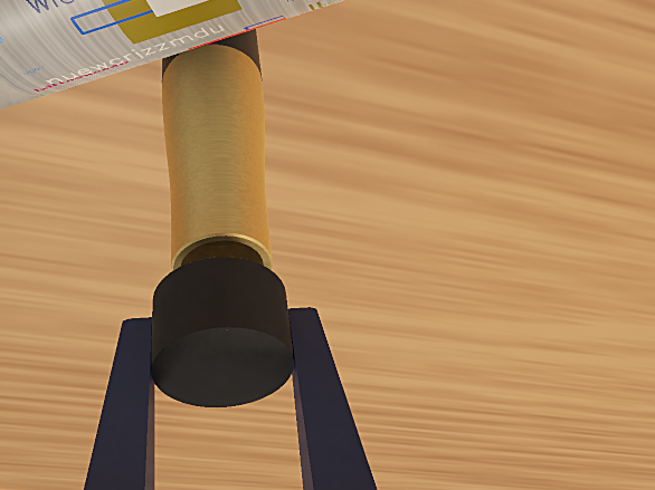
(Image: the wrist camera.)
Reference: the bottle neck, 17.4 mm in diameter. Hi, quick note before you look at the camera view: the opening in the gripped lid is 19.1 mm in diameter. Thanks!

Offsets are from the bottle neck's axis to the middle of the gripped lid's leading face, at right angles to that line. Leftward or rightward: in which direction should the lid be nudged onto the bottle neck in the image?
Rightward
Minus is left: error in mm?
-0.7 mm
